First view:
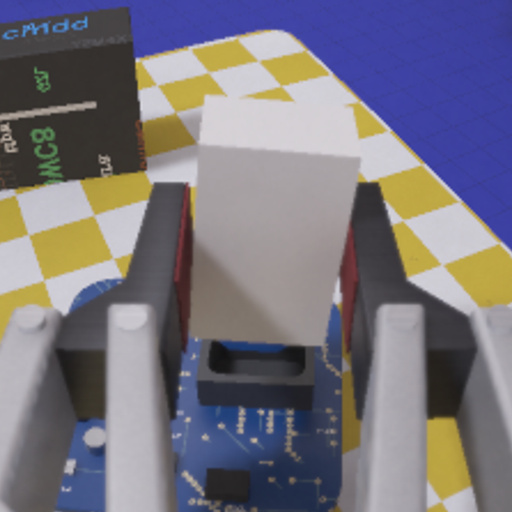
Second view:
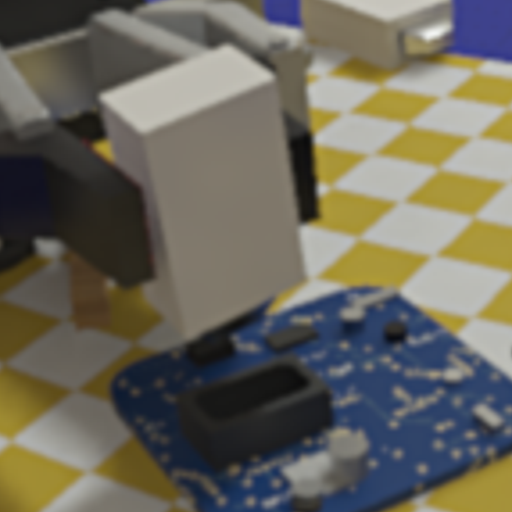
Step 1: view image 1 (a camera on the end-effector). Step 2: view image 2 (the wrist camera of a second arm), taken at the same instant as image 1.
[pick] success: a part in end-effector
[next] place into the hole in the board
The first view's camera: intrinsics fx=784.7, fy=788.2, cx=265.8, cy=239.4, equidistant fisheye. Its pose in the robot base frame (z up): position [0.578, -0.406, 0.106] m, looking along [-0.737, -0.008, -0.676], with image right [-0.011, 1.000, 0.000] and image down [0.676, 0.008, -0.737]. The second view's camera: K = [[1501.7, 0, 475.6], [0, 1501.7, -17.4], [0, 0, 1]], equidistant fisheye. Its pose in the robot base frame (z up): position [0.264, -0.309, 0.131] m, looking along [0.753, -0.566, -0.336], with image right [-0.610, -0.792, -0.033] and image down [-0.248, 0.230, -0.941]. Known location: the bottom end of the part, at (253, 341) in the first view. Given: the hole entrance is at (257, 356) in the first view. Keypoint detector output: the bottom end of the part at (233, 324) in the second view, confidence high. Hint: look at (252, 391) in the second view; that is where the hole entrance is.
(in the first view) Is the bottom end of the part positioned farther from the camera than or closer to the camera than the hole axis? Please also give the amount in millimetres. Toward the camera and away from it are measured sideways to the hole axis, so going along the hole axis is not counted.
closer, 6 mm
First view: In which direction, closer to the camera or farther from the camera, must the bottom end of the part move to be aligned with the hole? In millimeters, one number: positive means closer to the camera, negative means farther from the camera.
-6
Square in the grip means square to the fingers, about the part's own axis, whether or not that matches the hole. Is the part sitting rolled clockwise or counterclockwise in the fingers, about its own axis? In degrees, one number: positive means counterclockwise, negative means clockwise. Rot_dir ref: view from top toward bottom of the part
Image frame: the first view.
0
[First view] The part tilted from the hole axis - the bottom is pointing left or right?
left
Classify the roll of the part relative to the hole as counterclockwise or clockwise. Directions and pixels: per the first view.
counterclockwise
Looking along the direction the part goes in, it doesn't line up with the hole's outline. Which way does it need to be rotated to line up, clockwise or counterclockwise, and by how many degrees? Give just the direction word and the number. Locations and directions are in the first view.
clockwise 3
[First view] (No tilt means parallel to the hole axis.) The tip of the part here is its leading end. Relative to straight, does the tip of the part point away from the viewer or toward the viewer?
toward
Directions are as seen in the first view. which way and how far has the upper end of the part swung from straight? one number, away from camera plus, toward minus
+4°
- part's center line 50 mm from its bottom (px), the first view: (279, 125)
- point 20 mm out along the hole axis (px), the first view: (256, 292)
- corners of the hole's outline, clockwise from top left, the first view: (211, 335), (306, 339), (304, 377), (206, 373)
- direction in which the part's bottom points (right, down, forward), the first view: [-0.10, 0.78, 0.62]
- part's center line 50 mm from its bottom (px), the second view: (187, 88)
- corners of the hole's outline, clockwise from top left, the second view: (188, 396), (288, 359), (316, 385), (214, 424)
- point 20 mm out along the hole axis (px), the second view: (241, 299)
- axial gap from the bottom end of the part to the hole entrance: 12 mm
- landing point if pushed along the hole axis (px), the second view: (240, 376)
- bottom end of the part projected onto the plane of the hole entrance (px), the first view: (253, 376)
